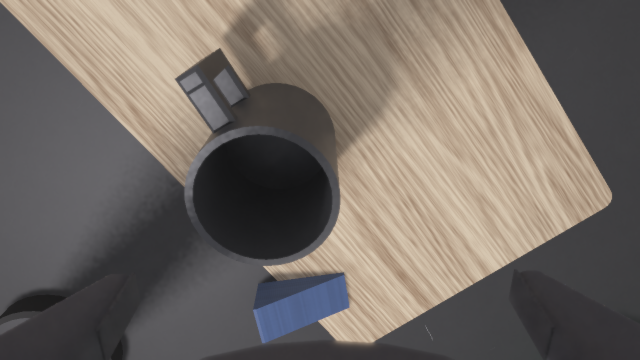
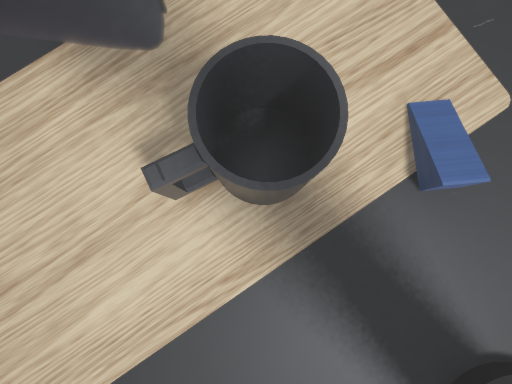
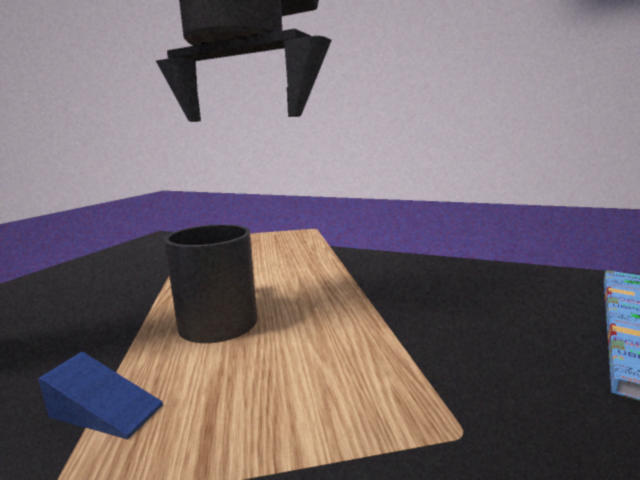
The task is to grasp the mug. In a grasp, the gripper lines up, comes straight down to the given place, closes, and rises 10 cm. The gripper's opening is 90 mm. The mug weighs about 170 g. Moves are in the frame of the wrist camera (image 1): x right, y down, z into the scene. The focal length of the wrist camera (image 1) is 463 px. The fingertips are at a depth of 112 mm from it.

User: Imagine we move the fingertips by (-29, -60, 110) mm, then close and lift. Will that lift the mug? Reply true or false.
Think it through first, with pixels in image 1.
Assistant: Open fingertips: (167, 109) and (354, 107)
Their height above the table: 45 mm
Way in: clear.
The fingers overlap it by 36 mm from their tips.
Width at the pads: 47 mm
Once gripped, the pads press on it head-on.
Weight: about 170 g
Center of mass: (266, 152), 26 mm horizontally from the middle of where it's gripped
The pads can hold that.
Answer: true

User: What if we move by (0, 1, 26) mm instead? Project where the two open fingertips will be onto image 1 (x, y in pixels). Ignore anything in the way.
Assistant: (172, 271) and (474, 268)
